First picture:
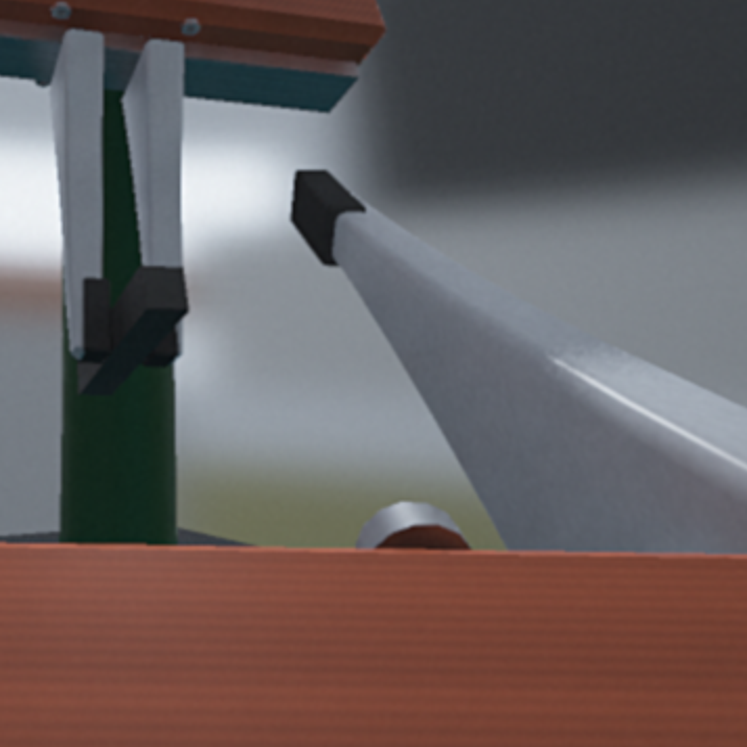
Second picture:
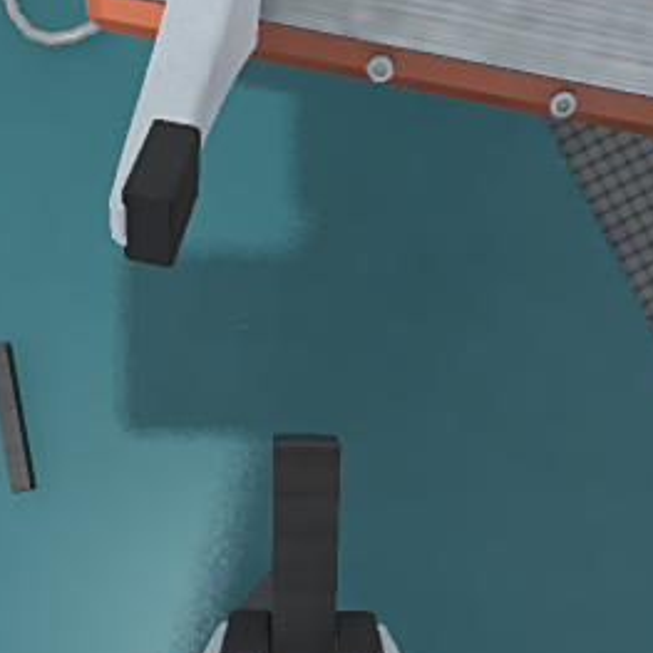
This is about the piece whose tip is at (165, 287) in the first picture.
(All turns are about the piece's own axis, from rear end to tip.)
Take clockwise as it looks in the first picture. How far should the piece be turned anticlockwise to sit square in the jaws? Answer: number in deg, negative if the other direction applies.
-2

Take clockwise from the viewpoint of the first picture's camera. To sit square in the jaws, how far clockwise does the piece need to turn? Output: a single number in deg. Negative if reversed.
2

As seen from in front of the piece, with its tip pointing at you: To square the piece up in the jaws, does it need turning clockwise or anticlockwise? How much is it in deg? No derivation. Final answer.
2 degrees clockwise
